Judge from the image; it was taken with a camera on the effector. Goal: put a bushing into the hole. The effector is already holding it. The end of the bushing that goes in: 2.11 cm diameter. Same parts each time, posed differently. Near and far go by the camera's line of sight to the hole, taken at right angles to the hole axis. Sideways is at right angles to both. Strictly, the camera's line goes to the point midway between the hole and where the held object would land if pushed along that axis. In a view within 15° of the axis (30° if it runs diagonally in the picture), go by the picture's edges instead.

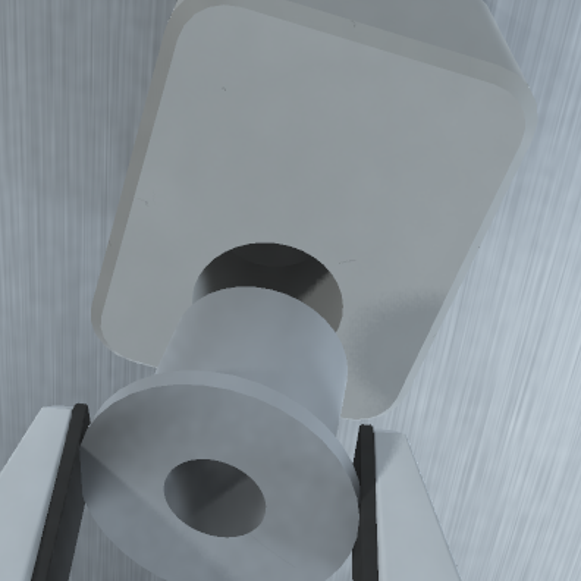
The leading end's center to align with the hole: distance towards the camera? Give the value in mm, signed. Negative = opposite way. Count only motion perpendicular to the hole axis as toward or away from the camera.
-9.1

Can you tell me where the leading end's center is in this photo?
[258, 361]

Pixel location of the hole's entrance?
[267, 306]

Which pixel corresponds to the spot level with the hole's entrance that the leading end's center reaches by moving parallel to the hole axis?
[267, 253]

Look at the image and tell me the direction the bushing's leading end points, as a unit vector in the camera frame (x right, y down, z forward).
[0.21, -0.45, 0.87]

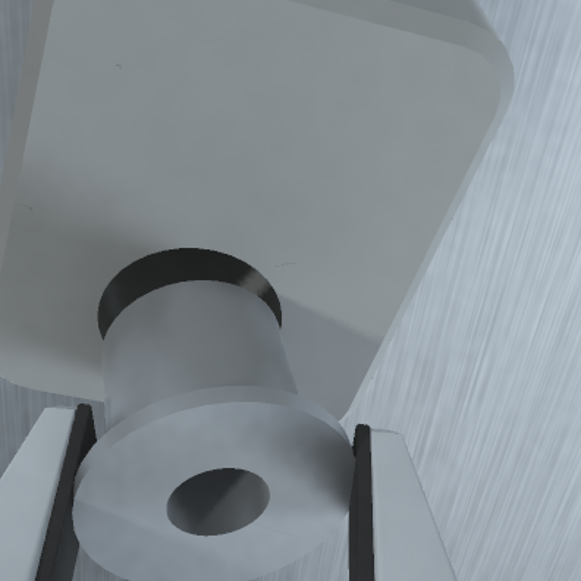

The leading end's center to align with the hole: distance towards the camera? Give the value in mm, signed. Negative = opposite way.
2.0

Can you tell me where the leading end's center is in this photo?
[192, 349]

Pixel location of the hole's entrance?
[190, 320]

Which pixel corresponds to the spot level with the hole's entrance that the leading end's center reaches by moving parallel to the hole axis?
[192, 332]

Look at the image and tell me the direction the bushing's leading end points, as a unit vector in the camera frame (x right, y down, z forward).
[-0.17, -0.54, 0.82]

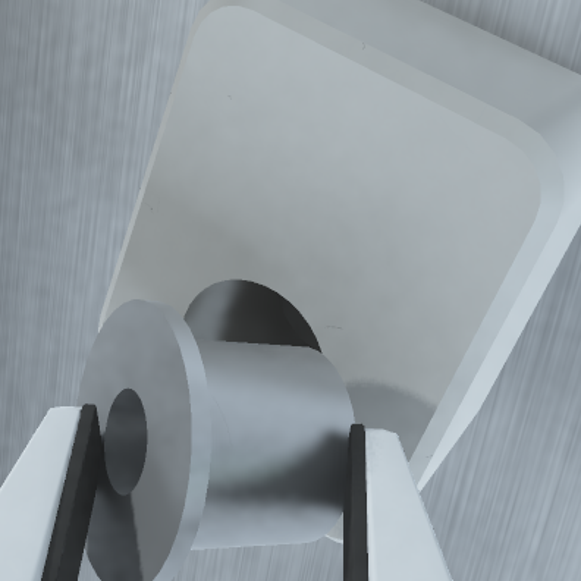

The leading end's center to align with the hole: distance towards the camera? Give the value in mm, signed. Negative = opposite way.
-7.7

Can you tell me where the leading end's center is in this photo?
[298, 441]

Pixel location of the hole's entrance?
[249, 360]

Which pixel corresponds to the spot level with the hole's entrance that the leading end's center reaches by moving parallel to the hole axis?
[343, 398]

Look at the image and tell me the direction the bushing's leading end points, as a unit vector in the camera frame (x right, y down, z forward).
[0.85, 0.16, 0.50]

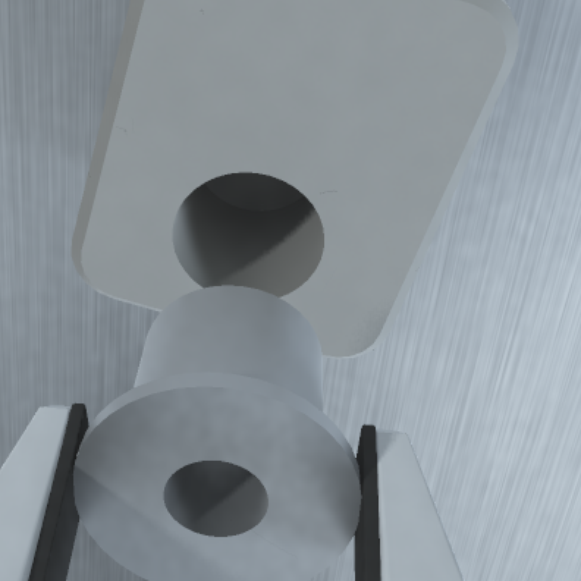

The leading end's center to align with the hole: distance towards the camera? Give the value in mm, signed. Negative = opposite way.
0.0

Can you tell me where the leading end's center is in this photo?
[233, 359]

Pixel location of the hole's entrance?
[248, 239]

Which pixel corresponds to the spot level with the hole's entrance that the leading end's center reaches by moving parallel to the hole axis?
[248, 239]

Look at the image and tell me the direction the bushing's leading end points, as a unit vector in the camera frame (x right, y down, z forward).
[0.07, -0.46, 0.89]

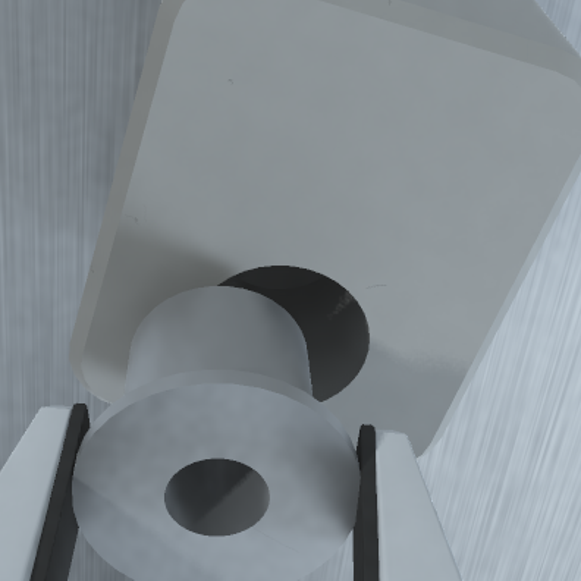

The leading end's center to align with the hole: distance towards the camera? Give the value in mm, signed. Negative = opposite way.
0.3

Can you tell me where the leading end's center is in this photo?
[218, 360]

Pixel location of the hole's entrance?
[279, 340]

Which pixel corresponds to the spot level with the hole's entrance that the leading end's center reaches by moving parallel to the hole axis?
[220, 340]

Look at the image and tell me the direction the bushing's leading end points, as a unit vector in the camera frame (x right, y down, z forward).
[-0.02, -0.44, 0.90]

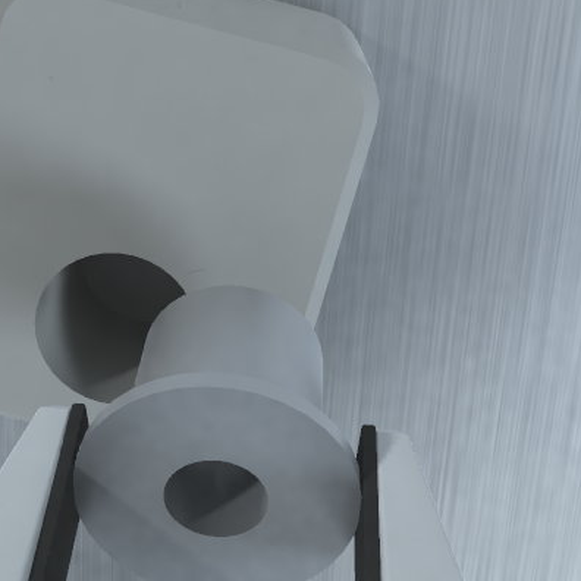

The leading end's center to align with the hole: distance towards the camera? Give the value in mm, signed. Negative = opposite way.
-7.2

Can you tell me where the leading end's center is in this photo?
[233, 359]

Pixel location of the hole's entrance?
[116, 330]

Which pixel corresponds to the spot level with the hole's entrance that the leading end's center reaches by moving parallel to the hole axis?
[239, 315]

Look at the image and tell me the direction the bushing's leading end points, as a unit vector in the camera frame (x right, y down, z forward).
[0.07, -0.46, 0.89]

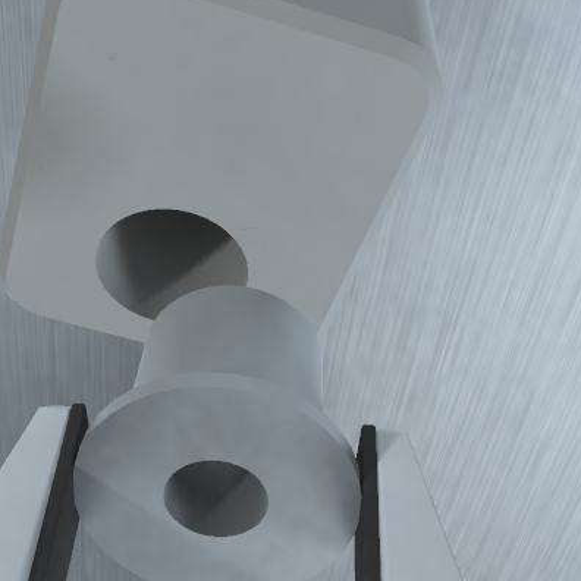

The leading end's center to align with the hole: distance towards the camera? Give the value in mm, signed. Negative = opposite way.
-8.0

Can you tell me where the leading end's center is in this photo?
[233, 359]

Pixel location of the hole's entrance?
[171, 269]

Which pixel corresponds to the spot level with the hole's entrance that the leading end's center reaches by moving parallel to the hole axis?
[247, 237]

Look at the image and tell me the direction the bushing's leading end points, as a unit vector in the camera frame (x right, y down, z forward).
[0.07, -0.46, 0.89]

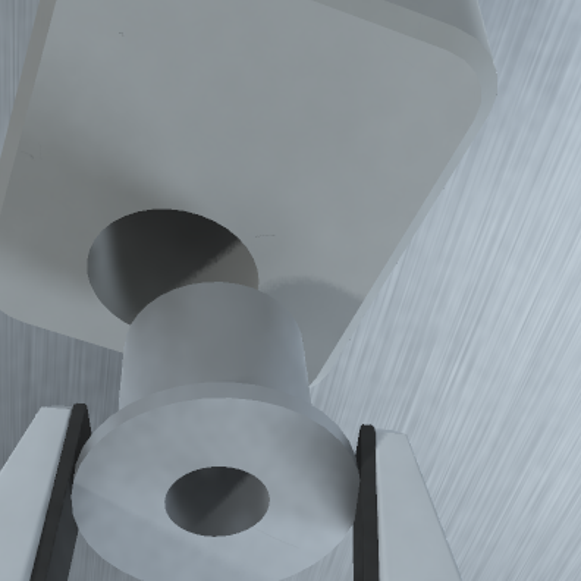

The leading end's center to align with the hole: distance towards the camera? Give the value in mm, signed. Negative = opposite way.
0.8

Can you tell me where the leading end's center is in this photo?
[213, 352]

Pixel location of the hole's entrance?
[172, 277]

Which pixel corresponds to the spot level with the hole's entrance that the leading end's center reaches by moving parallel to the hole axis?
[223, 290]

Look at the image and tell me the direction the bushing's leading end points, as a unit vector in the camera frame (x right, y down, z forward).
[-0.04, -0.52, 0.86]
